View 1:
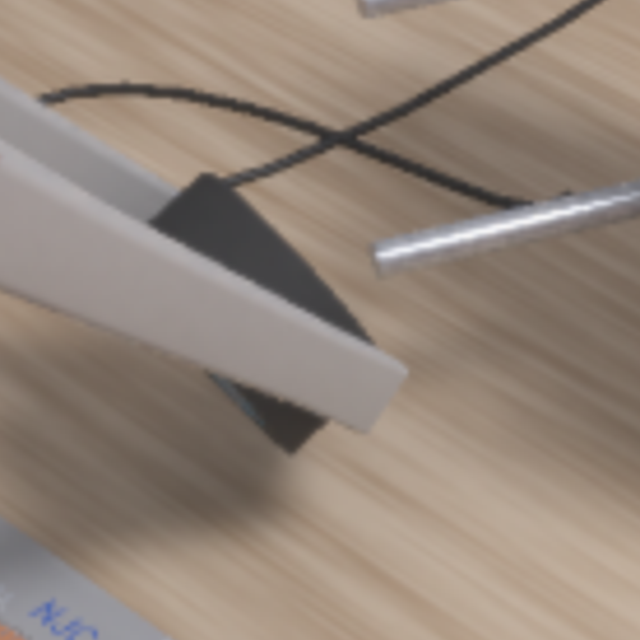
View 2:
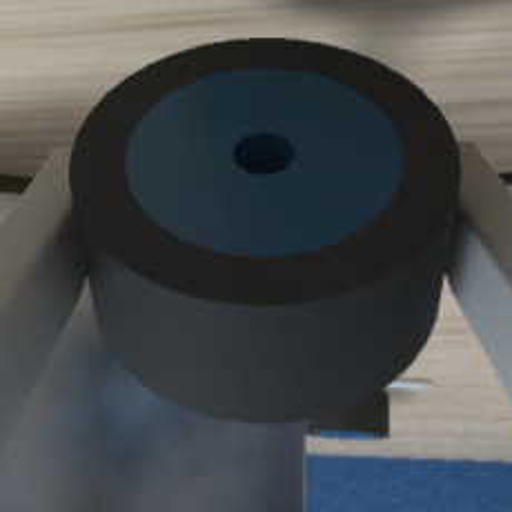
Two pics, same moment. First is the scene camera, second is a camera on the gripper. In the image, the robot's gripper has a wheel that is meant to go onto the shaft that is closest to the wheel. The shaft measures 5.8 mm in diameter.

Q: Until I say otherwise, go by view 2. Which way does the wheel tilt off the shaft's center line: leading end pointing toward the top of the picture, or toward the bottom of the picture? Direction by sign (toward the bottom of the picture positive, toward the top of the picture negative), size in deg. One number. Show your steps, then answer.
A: Leading end at (265, 277)
10 mm back along its center line: (264, 218)
If it were straight, that would be at (285, 257)
The difference has a component of 41.3 px toward the top of the picture
At about 8.88 px/mm, that's 41.3 / 8.88 = 4.7 mm
Its rear end leans asin(4.7 / 10) = 28° that way, so its leading end points toward the bottom of the picture
=> 28
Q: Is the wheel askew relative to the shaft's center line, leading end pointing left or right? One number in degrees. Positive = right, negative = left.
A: 11
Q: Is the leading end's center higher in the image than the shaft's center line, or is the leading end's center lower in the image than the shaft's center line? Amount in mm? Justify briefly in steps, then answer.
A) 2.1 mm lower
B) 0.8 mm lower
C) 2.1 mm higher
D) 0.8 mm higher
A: Leading end at (265, 277), shaft at (229, 291)
Gap along the axis ≈ 11.8 mm
Pushed straight on, it lands at (245, 297)
Its miss has a component of 6.1 px toward the bottom of the picture
Scale that way ≈ 7.74 px/mm
Offset = 6.1 / 7.74 = 0.8 mm
=> B
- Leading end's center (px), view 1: (296, 267)
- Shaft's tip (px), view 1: (375, 261)
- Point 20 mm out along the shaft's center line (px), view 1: (248, 290)
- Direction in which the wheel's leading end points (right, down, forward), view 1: [0.73, -0.68, 0.05]
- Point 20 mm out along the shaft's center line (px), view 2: (263, 253)
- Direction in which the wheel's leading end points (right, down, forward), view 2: [0.03, 0.73, 0.68]
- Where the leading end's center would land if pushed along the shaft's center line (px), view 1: (370, 250)
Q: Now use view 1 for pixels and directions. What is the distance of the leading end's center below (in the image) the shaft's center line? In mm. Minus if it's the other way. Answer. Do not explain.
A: -1.8
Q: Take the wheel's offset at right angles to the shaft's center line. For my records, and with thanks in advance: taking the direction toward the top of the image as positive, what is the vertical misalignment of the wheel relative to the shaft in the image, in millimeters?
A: +1.8 mm
